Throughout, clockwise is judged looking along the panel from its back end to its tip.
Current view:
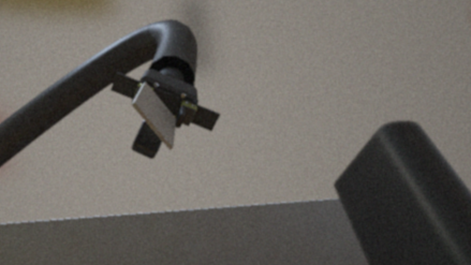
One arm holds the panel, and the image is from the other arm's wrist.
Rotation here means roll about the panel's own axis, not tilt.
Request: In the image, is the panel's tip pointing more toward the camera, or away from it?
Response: toward
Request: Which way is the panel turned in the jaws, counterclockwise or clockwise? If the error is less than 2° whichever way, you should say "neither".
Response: counterclockwise
